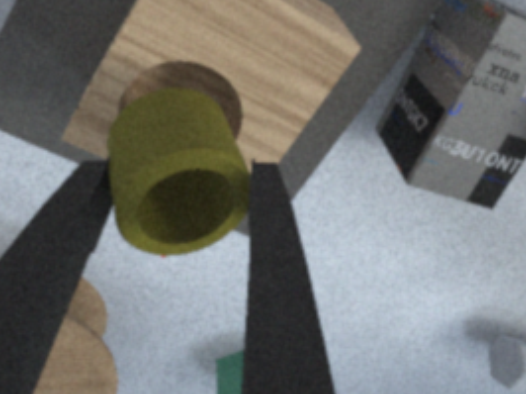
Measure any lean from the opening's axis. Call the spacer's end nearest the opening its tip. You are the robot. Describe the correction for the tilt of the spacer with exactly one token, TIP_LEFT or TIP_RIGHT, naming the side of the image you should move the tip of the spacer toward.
TIP_RIGHT

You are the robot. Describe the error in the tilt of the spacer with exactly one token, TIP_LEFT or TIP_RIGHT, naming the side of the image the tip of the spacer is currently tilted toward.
TIP_LEFT

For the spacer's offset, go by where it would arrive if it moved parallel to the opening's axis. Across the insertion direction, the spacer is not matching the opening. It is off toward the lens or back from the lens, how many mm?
Back from the lens, 2 mm.

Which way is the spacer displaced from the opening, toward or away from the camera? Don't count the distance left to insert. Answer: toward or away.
away

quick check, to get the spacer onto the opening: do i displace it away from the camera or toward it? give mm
toward the camera, 2 mm

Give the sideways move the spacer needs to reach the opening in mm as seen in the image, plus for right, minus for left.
+3 mm

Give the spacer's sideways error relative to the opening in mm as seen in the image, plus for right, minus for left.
-3 mm

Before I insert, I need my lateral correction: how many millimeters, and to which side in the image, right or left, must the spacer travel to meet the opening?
3 mm, right

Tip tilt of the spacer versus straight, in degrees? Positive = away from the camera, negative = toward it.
-5°

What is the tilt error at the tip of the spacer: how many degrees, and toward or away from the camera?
5° toward the camera
